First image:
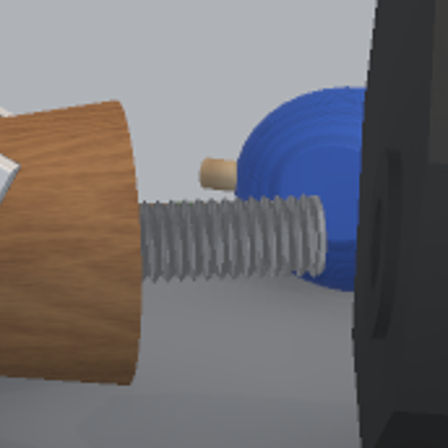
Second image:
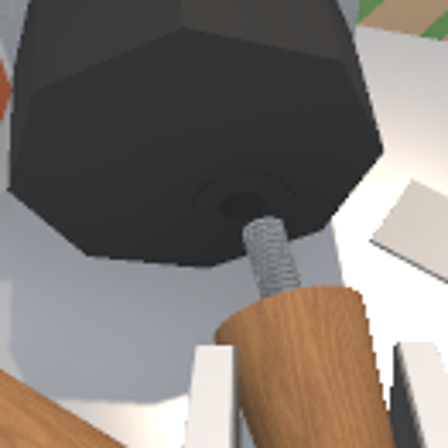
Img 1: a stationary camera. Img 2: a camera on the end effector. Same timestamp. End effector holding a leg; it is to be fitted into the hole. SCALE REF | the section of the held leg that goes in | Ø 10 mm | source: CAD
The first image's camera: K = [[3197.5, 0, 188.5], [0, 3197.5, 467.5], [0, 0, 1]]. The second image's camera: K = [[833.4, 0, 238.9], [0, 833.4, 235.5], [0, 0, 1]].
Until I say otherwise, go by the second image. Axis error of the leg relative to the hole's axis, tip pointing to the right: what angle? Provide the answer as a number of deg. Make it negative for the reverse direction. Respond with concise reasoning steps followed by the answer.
Tip at (262, 227)
30 mm back along its center line: (297, 347)
If it were straight, that would be at (280, 345)
The difference has a component of 16.3 px to the right
At about 4.72 px/mm, that's 16.3 / 4.72 = 3.5 mm
Its tail end leans asin(3.5 / 30) = 7° that way, so its tip points to the left
=> -7
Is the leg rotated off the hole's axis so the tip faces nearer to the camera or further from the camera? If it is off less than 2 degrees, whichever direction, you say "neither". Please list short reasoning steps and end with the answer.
If it were straight, the leg would be seen about 56° from end-on
It's seen about 63° from end-on
Its tail end leans 63 - 56 = 7° further from the camera, so its tip points nearer to the camera
=> Nearer
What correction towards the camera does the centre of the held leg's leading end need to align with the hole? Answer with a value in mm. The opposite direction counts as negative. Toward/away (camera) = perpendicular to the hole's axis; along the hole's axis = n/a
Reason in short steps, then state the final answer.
The second image: tip at (262, 227), hole at (242, 206)
The first image: tip at (319, 234), hole at (376, 243)
Let g be the gap along the axis, d the offset away from the second image's camera, and s the offset to the right in the second image
s ≈ 3.8 mm
In the second image it looks 5.5 mm out along the axis: 0.82 g + 0.58 d - 0.01 s = 5.5
In the first image it looks -0.5 mm across the axis (down is positive): 1.0 d + 0.03 s = -0.5
Solving: g = 7.2 mm, d = -0.6 mm
=> -0.6
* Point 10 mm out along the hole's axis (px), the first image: (293, 237)
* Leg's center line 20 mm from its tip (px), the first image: (153, 241)
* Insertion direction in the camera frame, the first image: [1.00, 0.07, 0.04]
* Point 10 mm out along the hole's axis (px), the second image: (247, 241)
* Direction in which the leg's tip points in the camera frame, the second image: [-0.24, -0.86, 0.45]
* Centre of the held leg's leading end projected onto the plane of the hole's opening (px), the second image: (257, 202)
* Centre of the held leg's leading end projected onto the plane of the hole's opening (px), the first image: (379, 239)
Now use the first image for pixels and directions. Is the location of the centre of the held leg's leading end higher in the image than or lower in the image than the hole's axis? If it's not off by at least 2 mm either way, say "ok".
ok
